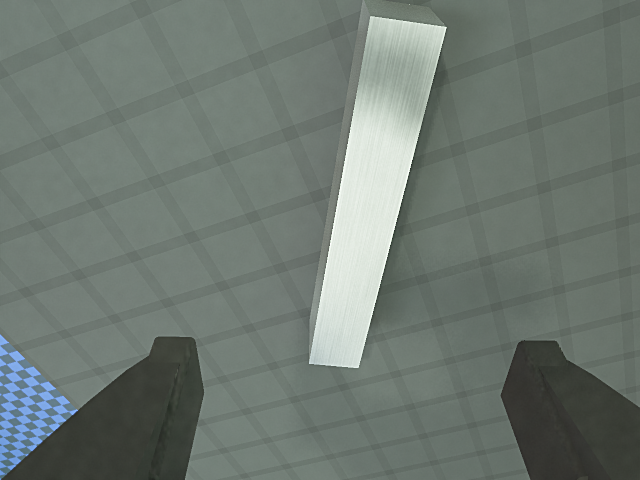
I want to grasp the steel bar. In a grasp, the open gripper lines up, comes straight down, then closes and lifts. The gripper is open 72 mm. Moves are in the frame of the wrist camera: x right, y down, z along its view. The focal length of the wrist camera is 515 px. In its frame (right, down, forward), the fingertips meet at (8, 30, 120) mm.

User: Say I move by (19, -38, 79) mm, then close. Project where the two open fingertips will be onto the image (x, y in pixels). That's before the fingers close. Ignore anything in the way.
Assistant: (297, 216) and (483, 219)

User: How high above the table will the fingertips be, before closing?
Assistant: 21 mm

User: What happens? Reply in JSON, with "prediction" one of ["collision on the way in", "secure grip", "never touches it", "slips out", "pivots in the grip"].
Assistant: {"prediction": "secure grip"}
